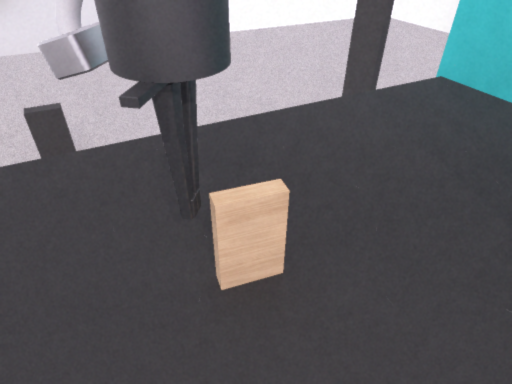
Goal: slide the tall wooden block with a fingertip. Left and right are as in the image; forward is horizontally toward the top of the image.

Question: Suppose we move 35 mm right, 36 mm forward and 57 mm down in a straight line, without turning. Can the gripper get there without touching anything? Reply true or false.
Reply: true
